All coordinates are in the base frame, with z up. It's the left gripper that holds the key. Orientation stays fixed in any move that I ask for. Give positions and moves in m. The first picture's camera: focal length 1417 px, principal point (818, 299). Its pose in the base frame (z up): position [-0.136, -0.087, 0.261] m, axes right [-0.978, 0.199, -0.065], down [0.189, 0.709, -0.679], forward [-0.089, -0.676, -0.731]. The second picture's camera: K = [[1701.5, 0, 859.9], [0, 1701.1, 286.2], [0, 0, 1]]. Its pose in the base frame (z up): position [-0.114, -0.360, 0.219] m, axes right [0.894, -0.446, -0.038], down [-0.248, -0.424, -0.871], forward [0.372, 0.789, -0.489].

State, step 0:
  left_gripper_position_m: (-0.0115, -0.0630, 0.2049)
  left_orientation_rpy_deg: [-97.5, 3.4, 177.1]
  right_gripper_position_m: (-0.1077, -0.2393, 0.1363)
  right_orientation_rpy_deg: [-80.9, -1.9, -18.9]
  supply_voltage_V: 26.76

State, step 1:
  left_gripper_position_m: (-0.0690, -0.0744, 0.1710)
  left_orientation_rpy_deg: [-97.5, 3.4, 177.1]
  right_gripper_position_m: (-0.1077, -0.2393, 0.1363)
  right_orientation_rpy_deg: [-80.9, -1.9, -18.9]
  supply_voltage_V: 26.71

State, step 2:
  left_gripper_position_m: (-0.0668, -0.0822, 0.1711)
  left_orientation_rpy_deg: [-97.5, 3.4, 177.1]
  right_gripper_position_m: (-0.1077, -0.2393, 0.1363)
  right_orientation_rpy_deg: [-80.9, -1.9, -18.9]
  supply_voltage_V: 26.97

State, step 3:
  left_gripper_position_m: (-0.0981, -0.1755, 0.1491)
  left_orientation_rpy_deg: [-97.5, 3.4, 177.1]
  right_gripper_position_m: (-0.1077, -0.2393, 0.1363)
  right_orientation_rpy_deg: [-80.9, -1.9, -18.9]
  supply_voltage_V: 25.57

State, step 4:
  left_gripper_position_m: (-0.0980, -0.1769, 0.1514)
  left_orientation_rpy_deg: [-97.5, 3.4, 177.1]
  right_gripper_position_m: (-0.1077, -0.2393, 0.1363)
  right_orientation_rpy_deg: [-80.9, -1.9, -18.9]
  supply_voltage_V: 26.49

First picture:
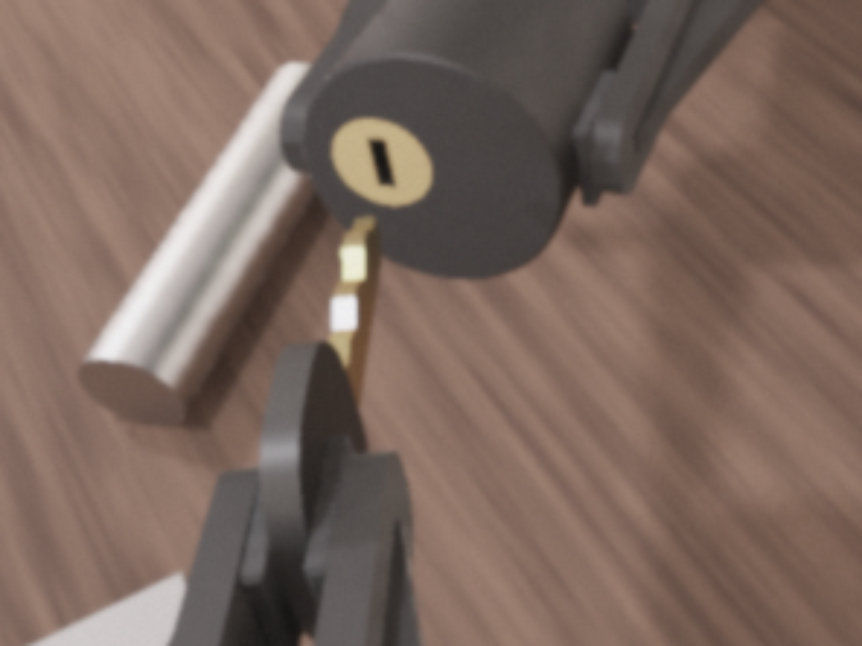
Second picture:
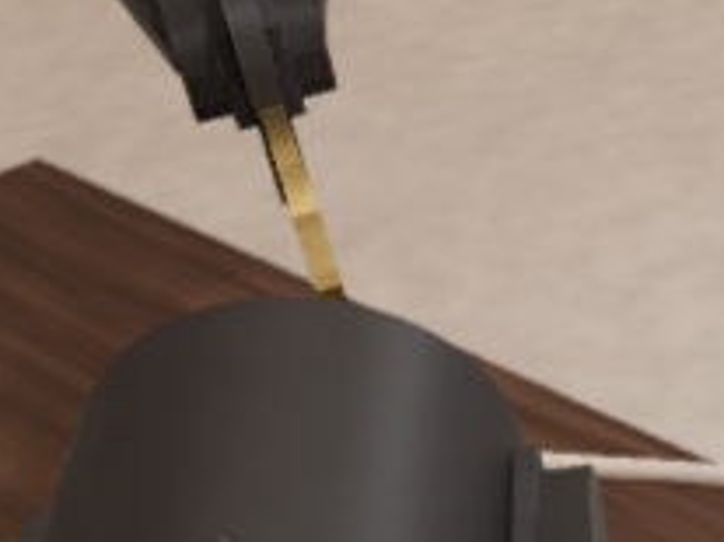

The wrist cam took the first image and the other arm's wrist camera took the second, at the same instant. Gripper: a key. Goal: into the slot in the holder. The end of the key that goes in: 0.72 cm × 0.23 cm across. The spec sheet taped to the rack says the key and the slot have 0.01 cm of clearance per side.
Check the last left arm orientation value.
[-97.5, 3.4, 177.1]
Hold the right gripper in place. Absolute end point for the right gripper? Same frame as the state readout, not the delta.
(-0.1077, -0.2393, 0.1363)
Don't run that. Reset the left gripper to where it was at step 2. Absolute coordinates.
(-0.0668, -0.0822, 0.1711)
